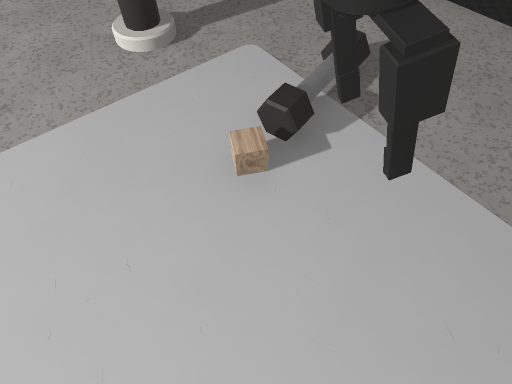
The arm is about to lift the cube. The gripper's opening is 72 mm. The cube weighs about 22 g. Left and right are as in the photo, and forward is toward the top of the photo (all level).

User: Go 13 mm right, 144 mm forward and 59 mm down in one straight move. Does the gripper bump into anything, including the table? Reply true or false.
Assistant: false
